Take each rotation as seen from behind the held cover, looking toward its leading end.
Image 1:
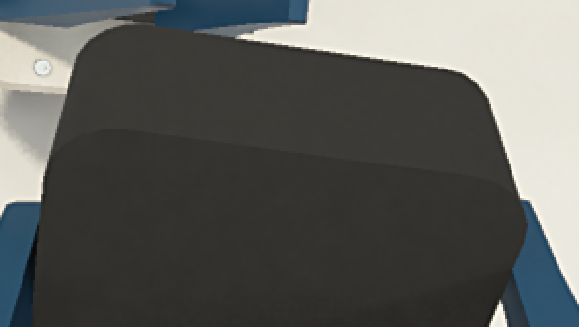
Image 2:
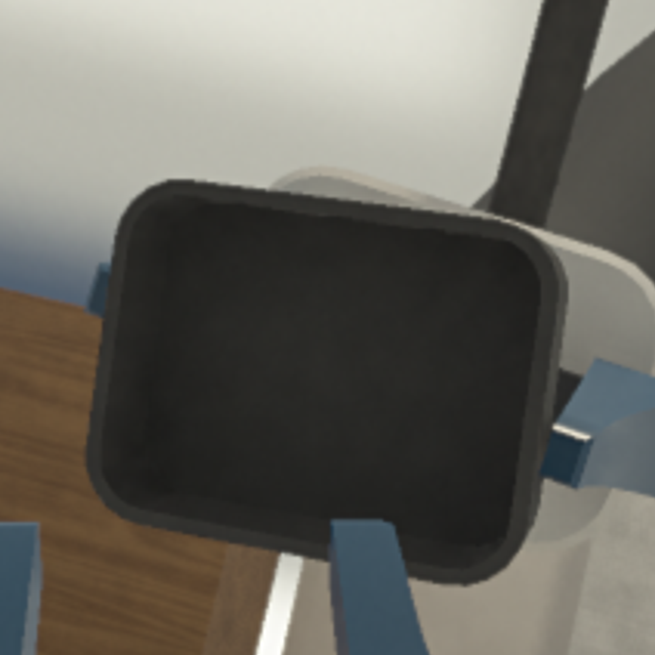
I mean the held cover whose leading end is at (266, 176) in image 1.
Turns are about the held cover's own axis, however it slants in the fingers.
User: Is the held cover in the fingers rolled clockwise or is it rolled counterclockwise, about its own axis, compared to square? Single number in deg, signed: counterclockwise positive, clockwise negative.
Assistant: -10.3
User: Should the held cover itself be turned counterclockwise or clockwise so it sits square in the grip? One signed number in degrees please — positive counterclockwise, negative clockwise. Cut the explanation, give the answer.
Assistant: 10.3
